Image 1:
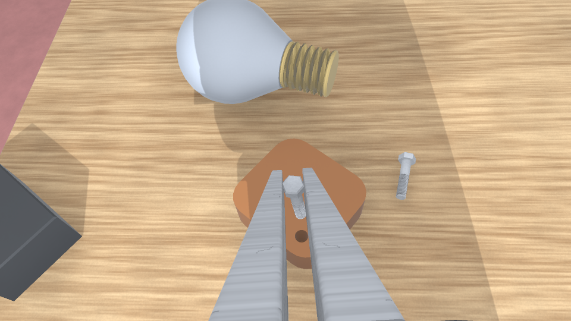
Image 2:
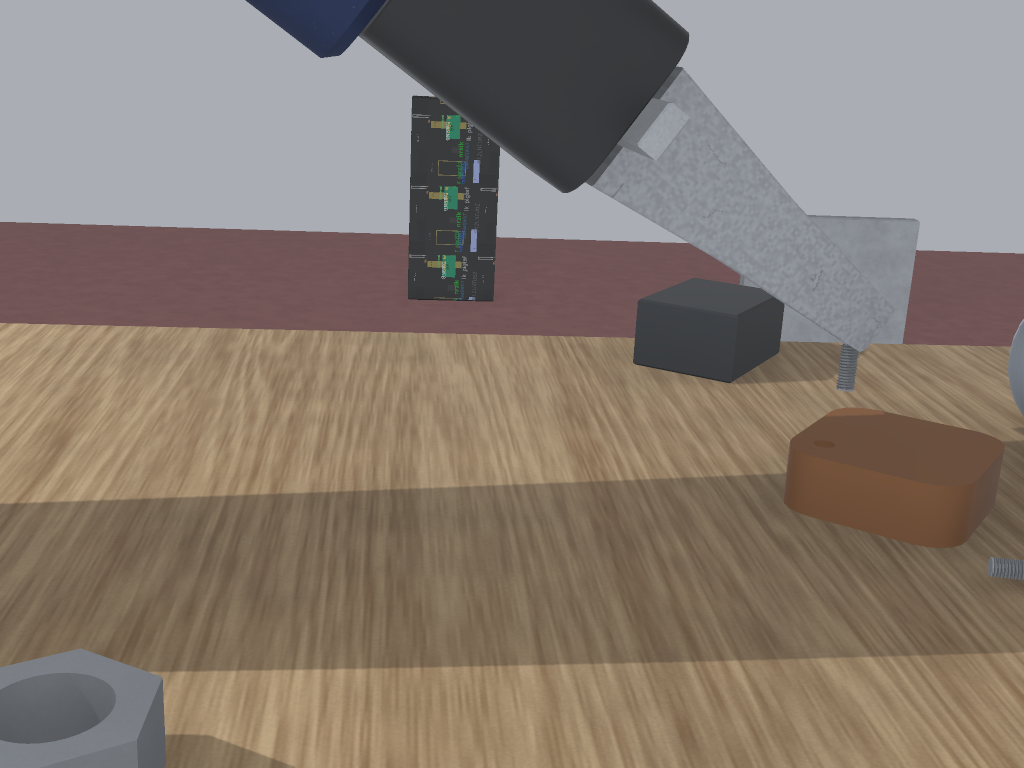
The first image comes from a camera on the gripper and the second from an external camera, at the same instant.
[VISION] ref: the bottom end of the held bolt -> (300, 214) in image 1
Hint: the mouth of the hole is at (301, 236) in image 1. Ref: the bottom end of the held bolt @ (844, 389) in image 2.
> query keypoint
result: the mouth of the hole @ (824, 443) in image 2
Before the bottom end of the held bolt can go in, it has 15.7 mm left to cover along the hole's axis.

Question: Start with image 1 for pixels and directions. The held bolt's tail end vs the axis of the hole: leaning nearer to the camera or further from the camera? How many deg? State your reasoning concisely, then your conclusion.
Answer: If it were straight, the held bolt would be seen about 24° from end-on
It's seen about 27° from end-on
Its tail end leans 27 - 24 = 3° further from the camera, so its leading end points nearer to the camera
Final answer: 3° further
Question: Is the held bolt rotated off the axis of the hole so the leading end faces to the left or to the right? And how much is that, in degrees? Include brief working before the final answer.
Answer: Leading end at (300, 214)
20 mm back along its center line: (294, 191)
If it were straight, that would be at (299, 192)
The difference has a component of 5.2 px to the left
At about 2.61 px/mm, that's 5.2 / 2.61 = 2.0 mm
Its tail end leans asin(2.0 / 20) = 6° that way, so its leading end points to the right
Final answer: 6° right
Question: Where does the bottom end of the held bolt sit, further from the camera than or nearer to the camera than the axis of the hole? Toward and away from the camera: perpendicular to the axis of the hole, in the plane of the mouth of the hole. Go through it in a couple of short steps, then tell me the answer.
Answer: Image 1: leading end at (300, 214), hole at (301, 236)
Image 2: leading end at (844, 389), hole at (824, 443)
Let g be the gap along the axis, d the offset away from image 1's camera, and s the offset to the right in image 1
s ≈ 0.1 mm
In image 1 it looks 9.2 mm out along the axis: 0.36 g + 0.93 d = 9.2
In image 2 it looks 15.4 mm out along the axis: 0.95 g + 0.13 d - 0.29 s = 15.4
Solving: g = 15.7 mm, d = 3.8 mm
Final answer: Further
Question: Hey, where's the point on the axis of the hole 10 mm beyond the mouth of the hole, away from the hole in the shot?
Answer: (301, 227)
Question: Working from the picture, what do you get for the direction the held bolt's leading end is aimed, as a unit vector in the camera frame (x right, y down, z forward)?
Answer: [0.15, 0.55, 0.82]
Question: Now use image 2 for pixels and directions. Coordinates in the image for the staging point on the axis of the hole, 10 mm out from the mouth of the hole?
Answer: (828, 409)
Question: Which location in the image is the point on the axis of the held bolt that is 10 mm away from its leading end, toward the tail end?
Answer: (849, 353)
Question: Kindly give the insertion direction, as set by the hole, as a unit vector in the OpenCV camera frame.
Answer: [-0.05, 0.96, 0.29]
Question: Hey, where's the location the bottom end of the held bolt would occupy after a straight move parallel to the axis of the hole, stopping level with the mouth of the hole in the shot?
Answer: (837, 444)
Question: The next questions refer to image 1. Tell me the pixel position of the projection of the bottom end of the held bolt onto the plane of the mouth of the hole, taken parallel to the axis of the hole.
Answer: (301, 228)
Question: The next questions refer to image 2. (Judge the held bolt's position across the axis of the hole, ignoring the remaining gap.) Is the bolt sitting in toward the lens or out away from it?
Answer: out
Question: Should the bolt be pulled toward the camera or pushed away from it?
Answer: pulled
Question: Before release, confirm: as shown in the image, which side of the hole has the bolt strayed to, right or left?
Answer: Right
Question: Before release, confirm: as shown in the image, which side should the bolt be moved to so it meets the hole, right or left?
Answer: Left
